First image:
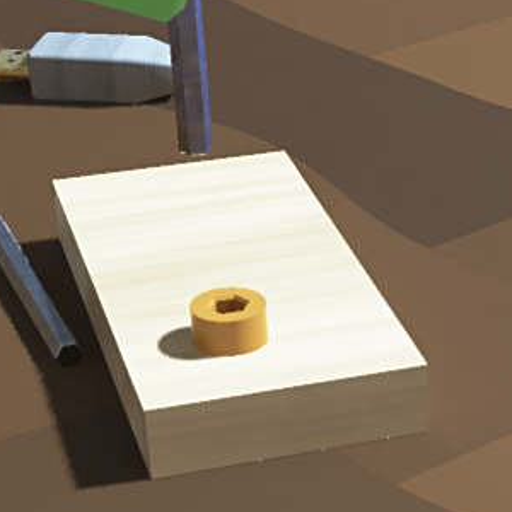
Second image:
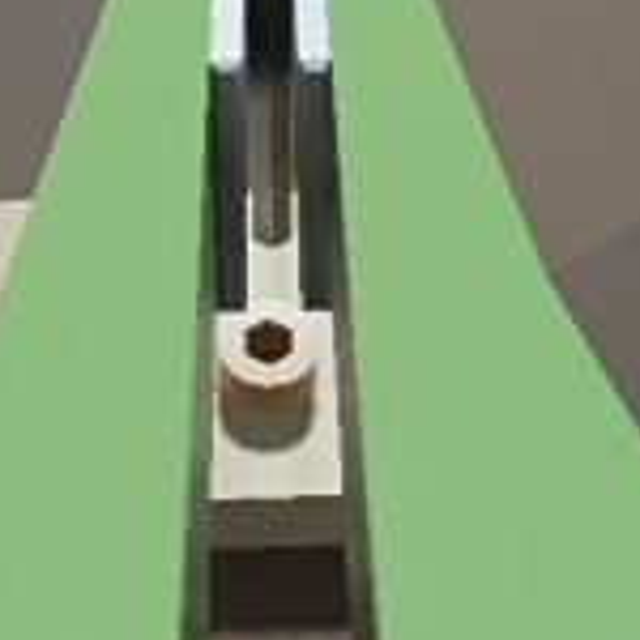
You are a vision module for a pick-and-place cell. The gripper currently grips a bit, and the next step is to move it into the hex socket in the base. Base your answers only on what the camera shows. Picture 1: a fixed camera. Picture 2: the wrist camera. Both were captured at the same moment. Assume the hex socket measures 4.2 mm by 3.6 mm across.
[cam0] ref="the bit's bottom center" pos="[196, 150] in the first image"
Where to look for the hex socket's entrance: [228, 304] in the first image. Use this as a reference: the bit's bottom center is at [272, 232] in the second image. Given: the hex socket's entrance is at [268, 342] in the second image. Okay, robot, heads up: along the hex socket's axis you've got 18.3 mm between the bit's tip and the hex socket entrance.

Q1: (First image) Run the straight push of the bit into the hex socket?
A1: No. Turn the bit 2 deg anticlockwise, as seen from its tail end. Shift the bit 2.1 mm to the right. Then push it straight in.

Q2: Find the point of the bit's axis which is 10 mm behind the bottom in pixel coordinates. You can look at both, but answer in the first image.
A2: [188, 58]

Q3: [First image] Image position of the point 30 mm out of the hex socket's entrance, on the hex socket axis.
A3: [207, 40]

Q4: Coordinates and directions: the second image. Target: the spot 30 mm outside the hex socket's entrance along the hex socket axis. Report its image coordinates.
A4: [274, 112]

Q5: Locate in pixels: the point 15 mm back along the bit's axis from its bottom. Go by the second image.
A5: [270, 105]

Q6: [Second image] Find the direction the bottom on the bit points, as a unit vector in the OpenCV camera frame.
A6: [0.01, 0.65, 0.76]

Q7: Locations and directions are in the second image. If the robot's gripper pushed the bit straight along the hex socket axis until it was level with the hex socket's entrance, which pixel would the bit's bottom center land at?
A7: [269, 363]

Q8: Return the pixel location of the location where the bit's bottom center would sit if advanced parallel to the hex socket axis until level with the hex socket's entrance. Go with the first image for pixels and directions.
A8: [209, 306]

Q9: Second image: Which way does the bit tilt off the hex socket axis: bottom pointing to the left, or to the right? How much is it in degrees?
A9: Right, 1 deg

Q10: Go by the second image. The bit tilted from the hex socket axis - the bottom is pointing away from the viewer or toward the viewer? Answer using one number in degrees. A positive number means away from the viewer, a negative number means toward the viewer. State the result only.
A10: 0
